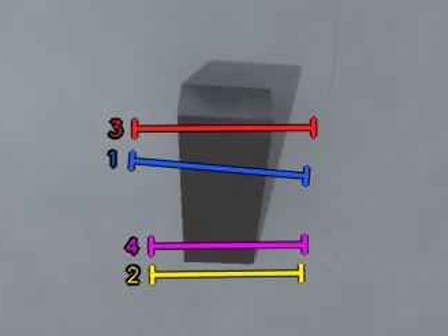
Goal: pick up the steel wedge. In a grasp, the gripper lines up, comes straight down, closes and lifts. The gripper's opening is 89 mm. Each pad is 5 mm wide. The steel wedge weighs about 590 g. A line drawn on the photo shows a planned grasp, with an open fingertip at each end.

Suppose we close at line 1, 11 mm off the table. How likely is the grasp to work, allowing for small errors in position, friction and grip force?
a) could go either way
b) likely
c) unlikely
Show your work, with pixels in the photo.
Open fingertips: (131, 160) and (306, 176)
Way in: clear.
The fingers overlap it by 10 mm from their tips.
Width at the pads: 42 mm
Once gripped, the pads press on it head-on.
Weight: about 590 g
Center of mass: (222, 169), 1 mm horizontally from the middle of where it's gripped
The pads can hold that.
Answer: b
